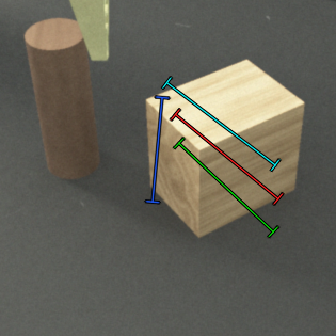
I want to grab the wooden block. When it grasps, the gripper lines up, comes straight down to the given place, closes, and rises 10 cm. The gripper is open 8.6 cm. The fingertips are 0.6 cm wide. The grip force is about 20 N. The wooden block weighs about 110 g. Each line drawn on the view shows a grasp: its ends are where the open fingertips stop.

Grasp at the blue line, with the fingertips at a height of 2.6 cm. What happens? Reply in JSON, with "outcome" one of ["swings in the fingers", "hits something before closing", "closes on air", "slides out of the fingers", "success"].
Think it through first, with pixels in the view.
Open fingertips: (152, 201) and (162, 97)
Way in: clear.
The fingers overlap it by 3.4 cm from their tips.
They meet a corner or a slope.
That's too steep for friction to hold.
Answer: {"outcome": "slides out of the fingers"}
